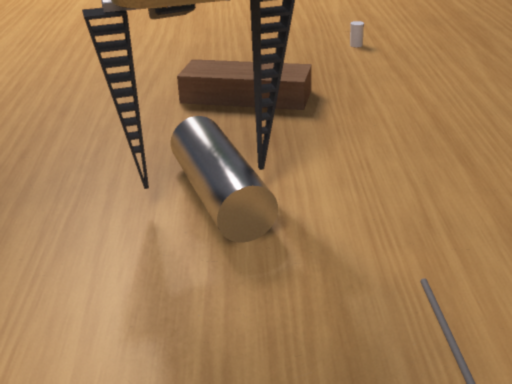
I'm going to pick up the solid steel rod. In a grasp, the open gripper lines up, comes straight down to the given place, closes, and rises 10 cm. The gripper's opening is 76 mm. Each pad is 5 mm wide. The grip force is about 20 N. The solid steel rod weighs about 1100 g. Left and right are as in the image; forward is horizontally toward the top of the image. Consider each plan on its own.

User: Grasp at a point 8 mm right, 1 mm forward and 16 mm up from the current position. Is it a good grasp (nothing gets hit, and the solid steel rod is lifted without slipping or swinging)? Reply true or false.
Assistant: false

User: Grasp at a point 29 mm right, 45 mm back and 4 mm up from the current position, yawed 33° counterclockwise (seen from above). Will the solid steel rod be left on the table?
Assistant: Yes.

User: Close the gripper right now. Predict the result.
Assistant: It's held firmly, and lifts cleanly.

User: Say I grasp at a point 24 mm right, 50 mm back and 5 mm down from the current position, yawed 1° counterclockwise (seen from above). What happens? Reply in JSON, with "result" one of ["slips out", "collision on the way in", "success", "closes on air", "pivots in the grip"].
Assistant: {"result": "pivots in the grip"}

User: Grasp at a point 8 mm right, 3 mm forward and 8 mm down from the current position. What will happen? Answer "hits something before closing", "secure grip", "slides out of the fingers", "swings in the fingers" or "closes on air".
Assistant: secure grip

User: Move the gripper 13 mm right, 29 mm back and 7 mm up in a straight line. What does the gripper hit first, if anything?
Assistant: Nothing
